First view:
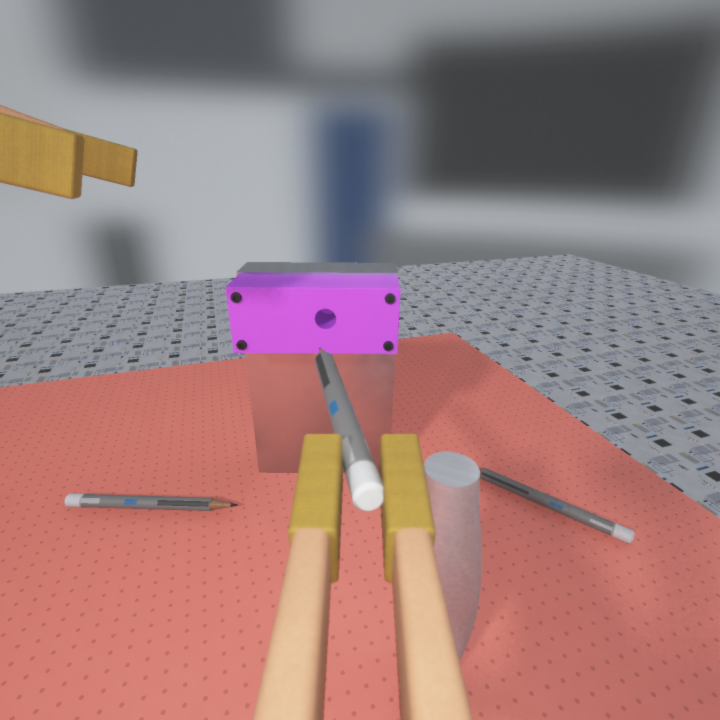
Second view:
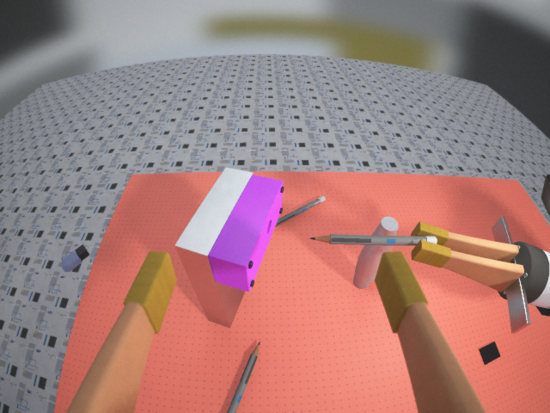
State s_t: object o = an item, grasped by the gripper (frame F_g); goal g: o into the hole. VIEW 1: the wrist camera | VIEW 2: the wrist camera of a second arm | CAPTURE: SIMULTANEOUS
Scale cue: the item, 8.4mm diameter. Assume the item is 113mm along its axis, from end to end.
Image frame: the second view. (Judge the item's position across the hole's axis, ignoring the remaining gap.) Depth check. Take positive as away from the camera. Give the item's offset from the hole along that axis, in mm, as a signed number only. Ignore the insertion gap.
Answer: +1.7
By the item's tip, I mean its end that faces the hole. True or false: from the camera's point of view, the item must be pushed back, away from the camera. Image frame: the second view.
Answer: False
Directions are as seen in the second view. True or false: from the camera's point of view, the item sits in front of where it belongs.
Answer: False
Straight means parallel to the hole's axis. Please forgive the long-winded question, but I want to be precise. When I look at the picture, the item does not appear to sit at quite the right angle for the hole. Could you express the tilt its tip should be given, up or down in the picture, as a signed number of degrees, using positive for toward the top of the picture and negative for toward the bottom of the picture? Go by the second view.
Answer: +11°
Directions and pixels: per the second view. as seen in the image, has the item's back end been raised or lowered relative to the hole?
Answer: it's been raised.
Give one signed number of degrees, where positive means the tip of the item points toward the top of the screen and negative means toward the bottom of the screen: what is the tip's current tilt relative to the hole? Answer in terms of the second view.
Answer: -11
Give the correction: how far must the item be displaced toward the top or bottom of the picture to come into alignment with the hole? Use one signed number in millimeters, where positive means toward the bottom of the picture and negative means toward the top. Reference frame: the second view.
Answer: -1.5 mm
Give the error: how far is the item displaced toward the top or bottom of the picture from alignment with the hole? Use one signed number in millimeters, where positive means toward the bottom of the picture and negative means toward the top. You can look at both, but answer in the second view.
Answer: +1.5 mm
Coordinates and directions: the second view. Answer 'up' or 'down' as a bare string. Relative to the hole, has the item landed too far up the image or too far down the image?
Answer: down
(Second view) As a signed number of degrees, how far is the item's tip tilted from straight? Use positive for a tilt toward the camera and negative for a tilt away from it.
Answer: +4°
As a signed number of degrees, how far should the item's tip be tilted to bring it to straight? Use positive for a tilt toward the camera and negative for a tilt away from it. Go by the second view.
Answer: -4°
